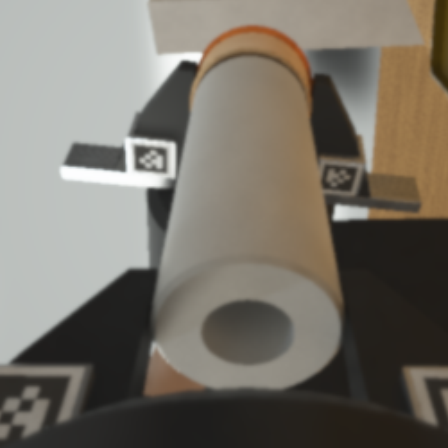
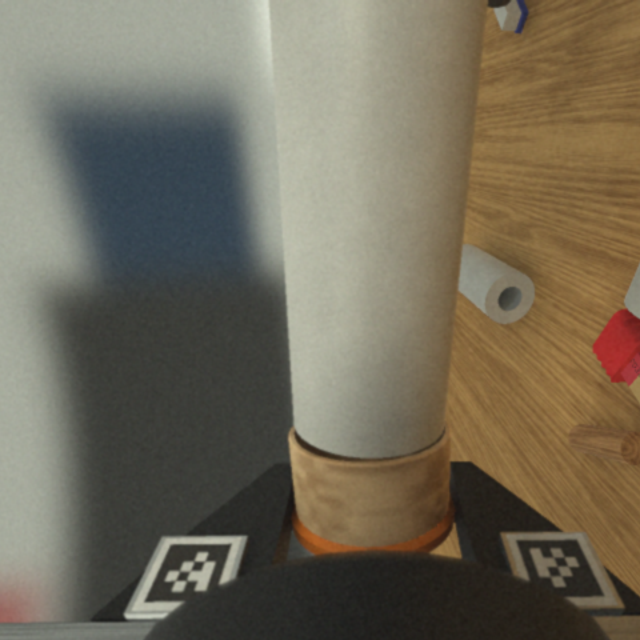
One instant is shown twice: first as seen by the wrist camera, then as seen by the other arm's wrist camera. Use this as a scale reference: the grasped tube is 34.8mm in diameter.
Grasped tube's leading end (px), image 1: (249, 110)
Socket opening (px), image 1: (250, 107)
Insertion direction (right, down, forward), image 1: [0.05, -0.46, 0.89]
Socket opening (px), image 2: (369, 427)
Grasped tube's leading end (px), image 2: (369, 418)
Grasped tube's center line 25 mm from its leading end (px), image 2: (371, 311)
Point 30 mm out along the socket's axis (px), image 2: (364, 297)
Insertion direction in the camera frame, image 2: [0.03, 0.94, 0.33]
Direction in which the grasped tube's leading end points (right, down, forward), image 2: [-0.02, 0.91, 0.42]
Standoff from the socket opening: 2.3 mm
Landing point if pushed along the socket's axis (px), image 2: (369, 427)
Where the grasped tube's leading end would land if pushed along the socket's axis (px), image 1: (250, 107)
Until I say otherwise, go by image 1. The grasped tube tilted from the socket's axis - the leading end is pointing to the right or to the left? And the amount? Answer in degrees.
3° left
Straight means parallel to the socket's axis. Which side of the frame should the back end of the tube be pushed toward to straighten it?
Left
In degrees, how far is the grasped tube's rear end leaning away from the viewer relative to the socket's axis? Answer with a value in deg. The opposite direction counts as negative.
5
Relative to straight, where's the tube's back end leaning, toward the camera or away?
It's leaning away from the camera.
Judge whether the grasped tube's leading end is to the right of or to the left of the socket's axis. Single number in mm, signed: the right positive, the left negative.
0.0
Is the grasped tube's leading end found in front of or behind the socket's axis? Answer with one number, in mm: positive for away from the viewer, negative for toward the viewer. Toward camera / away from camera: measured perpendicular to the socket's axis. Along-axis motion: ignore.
0.0
